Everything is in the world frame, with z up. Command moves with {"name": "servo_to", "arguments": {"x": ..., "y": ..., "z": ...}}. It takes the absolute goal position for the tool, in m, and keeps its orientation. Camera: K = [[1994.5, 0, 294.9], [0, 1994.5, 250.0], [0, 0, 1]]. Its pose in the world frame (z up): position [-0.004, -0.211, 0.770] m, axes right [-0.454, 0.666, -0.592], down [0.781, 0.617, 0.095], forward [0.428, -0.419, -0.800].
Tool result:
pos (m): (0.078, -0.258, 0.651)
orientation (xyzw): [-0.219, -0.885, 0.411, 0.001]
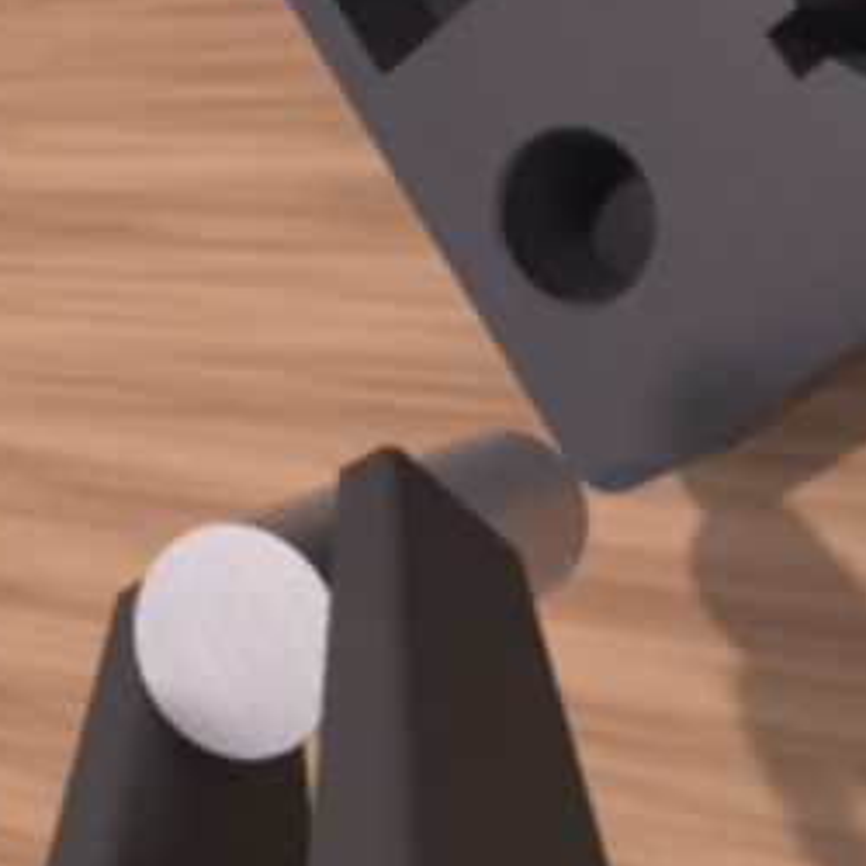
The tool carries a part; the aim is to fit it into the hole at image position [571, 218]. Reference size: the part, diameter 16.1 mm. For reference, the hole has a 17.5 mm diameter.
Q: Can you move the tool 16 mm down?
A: {"name": "servo_to", "arguments": {"x": 0.078, "y": -0.258, "z": 0.635}}
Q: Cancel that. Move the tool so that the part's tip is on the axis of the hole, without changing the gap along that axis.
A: {"name": "servo_to", "arguments": {"x": 0.061, "y": -0.277, "z": 0.651}}
